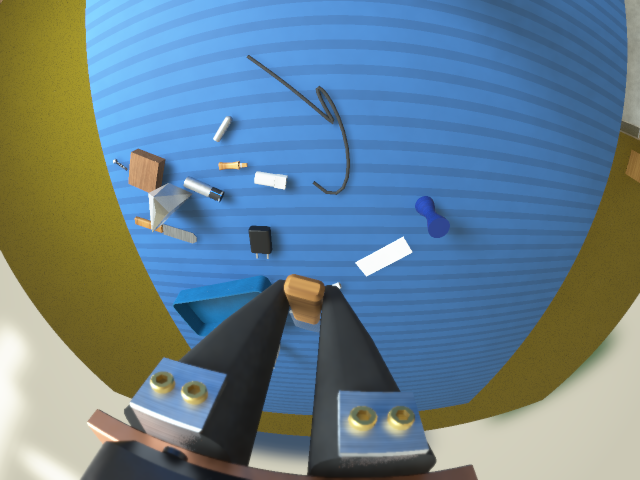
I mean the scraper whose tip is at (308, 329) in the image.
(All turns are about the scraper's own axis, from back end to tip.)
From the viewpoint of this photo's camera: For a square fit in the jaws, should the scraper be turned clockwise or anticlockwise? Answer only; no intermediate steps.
anticlockwise

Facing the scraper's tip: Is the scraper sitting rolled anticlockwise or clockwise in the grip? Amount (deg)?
9° anticlockwise
